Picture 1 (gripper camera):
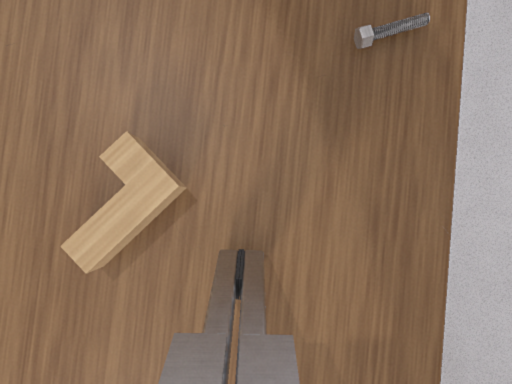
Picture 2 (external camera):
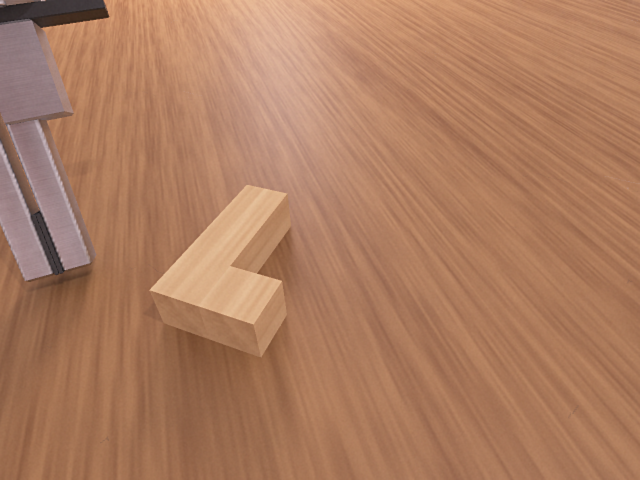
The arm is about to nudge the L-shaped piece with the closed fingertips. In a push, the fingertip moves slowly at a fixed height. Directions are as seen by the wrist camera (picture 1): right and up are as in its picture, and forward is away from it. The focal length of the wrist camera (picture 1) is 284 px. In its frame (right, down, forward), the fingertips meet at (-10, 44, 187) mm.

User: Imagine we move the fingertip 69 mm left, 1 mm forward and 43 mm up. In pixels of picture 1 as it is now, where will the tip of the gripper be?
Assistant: (137, 193)

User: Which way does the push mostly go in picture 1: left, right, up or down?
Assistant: left

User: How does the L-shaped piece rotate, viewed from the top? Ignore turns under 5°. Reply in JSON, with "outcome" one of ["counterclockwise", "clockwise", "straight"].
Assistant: {"outcome": "counterclockwise"}

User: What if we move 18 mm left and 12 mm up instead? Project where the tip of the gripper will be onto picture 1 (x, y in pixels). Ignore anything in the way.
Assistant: (213, 240)

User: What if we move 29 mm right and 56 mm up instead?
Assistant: (285, 173)
